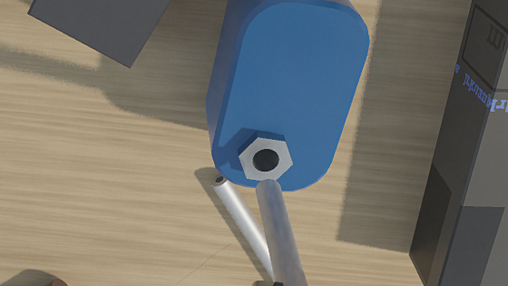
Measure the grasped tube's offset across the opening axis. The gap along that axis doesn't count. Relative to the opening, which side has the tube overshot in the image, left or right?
Left
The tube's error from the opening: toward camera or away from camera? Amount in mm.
Away from camera, 3.9 mm.
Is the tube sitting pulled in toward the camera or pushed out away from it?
Pushed out away from the camera, 3.9 mm.
